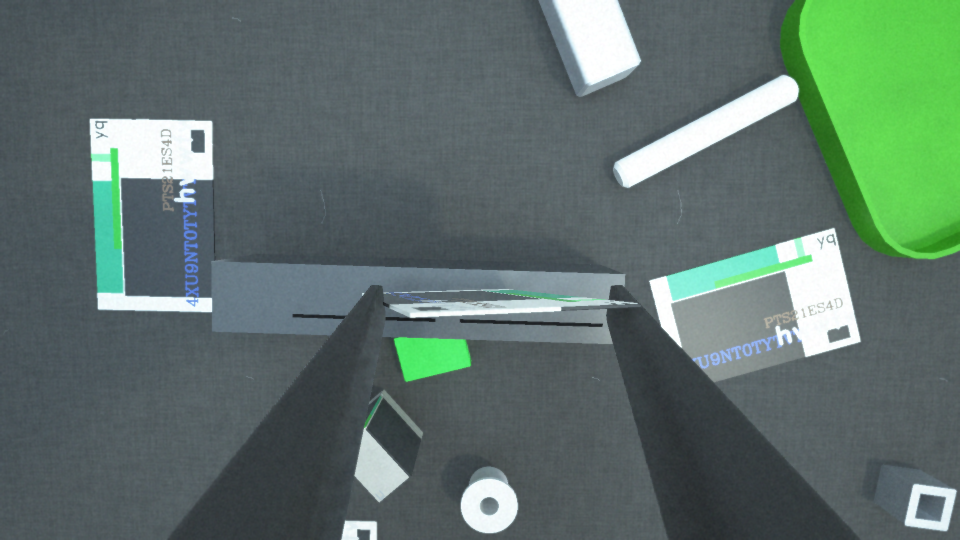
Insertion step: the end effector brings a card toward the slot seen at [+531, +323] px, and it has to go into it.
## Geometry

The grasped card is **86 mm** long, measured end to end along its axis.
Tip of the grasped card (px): x=437, y=292
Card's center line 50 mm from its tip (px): x=480, y=300
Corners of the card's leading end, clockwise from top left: x=365, y=293, x=503, y=289, x=503, y=291, x=365, y=295
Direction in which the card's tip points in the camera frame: [-0.31, -0.01, 0.95]
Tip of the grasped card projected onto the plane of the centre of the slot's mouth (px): x=438, y=289
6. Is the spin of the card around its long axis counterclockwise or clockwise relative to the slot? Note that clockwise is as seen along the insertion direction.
Counterclockwise
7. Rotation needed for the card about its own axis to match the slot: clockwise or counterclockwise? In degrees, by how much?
Clockwise, 2 degrees
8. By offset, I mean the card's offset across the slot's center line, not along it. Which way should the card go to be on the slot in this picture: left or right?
right
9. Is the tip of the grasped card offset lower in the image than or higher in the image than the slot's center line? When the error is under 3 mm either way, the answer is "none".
Higher
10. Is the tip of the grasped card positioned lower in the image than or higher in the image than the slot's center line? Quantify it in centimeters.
Higher, 1.30 cm
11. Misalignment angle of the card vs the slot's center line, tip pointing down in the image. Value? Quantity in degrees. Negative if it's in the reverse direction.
+5
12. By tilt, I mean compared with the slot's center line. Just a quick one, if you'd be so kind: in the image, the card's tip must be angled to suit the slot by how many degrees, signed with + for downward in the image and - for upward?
-5°
